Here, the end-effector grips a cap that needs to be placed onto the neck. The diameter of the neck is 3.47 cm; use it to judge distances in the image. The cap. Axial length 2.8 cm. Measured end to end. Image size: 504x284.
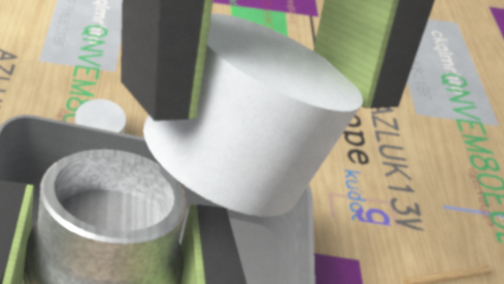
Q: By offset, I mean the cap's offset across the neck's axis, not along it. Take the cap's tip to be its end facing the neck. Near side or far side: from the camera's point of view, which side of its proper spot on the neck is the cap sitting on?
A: Far side

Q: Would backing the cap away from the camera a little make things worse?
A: Yes

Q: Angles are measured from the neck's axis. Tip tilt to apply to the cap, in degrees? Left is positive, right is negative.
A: -14°

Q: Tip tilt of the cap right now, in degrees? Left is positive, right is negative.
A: +14°

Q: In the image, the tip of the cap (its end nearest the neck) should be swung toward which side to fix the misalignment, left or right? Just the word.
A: right

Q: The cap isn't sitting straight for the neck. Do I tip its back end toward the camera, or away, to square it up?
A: Toward

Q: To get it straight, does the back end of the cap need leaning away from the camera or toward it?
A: Toward the camera

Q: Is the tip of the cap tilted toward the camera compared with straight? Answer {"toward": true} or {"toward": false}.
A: {"toward": true}

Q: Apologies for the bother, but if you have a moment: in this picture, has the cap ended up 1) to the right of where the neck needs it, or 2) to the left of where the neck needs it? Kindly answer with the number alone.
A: 1

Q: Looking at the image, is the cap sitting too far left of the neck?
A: No

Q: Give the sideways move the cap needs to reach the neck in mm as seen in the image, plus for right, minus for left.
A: -23 mm
